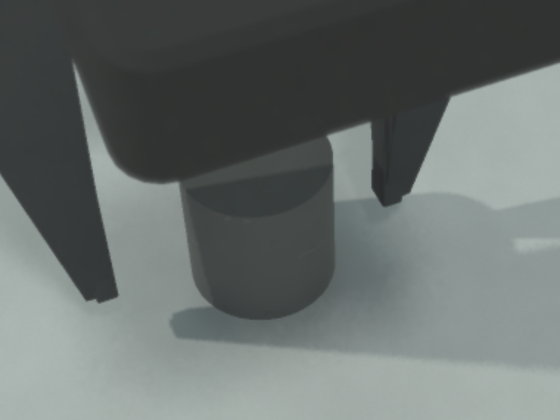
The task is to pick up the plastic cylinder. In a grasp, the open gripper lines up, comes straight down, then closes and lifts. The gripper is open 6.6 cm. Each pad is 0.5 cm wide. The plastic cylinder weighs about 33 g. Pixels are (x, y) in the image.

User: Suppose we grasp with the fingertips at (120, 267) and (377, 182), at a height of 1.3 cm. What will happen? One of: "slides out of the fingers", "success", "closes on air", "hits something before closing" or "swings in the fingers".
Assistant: success
